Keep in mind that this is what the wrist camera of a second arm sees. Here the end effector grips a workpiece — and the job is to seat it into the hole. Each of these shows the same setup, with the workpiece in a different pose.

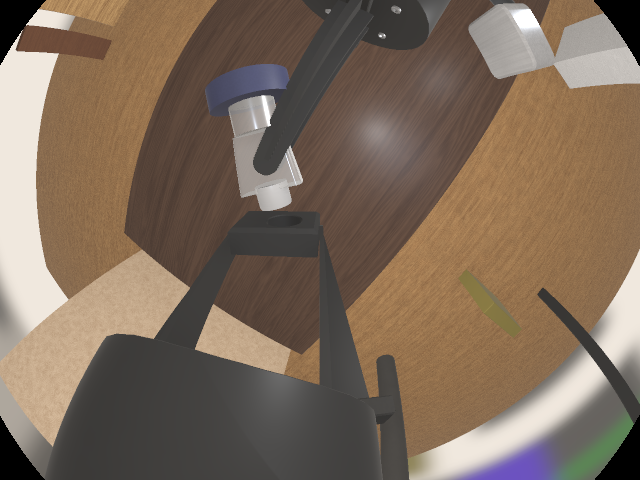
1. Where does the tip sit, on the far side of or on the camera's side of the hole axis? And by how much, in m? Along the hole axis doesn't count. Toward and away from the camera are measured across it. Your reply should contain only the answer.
far side, 0.0009 m

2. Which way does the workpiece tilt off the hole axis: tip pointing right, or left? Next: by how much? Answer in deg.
right, 12°

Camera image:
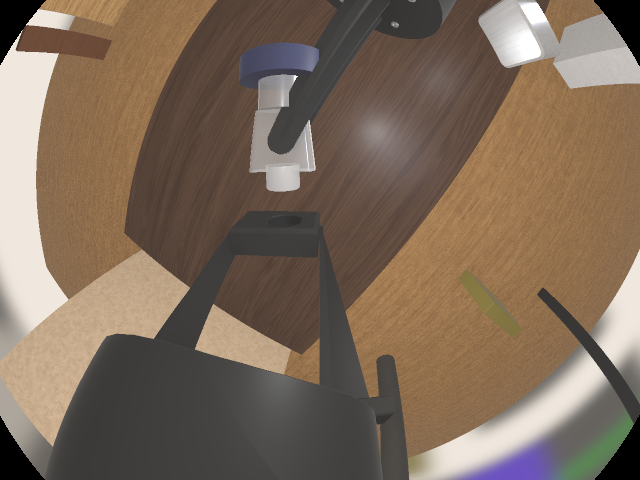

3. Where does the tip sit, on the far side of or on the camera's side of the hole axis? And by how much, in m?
0.0000 m

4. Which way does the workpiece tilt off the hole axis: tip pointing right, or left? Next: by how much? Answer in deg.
0°

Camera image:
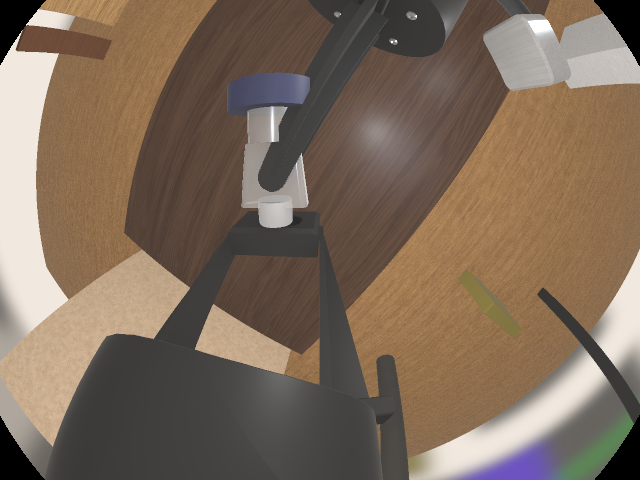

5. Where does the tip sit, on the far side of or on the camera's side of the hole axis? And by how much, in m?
camera's side, 0.0064 m

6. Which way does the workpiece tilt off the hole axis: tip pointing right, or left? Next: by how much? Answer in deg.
0°

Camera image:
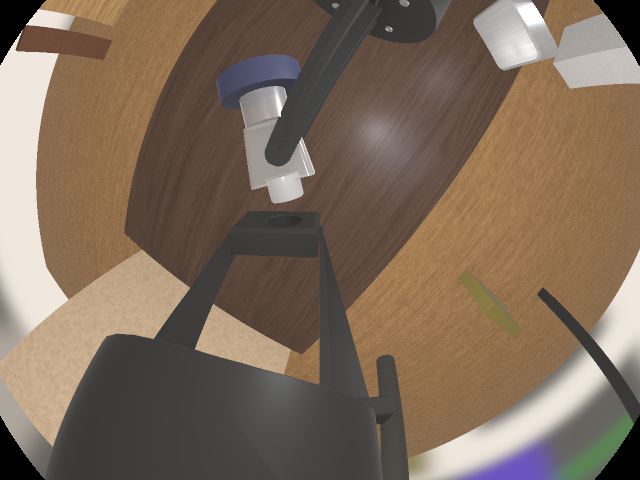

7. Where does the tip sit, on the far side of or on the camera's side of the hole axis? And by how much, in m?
camera's side, 0.0014 m

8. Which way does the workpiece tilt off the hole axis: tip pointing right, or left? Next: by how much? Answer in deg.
right, 13°
